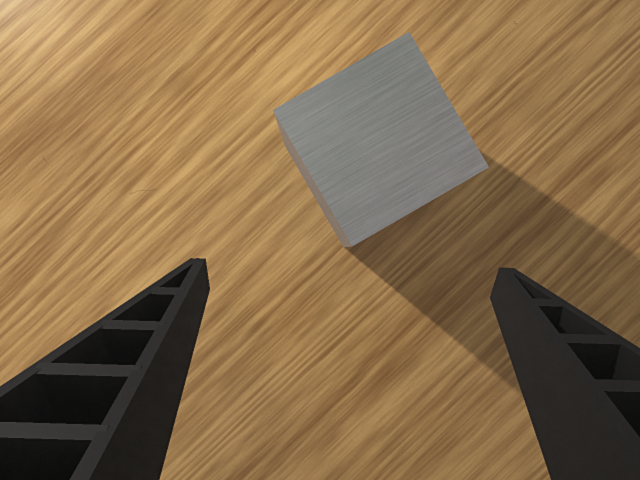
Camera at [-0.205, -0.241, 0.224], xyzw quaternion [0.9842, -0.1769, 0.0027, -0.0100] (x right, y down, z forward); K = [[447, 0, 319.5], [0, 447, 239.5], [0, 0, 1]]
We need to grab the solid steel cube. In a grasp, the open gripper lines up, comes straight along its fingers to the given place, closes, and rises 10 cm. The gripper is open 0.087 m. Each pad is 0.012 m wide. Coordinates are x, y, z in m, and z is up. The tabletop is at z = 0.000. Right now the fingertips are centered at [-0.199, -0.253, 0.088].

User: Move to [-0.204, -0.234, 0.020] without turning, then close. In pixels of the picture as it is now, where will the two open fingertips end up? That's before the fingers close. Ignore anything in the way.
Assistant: [219, 229] and [410, 235]

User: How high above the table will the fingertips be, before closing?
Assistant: 0.020 m

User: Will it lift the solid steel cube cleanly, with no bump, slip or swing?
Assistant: No.
